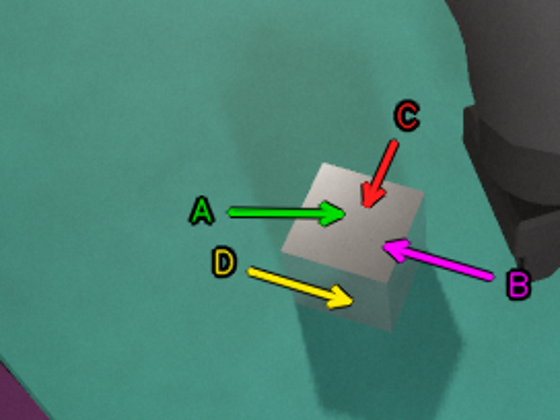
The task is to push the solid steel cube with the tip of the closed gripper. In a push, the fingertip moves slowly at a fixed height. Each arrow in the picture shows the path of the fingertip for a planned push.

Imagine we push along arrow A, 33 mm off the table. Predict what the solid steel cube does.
It slides, and turns clockwise by about 25° (seen from above).
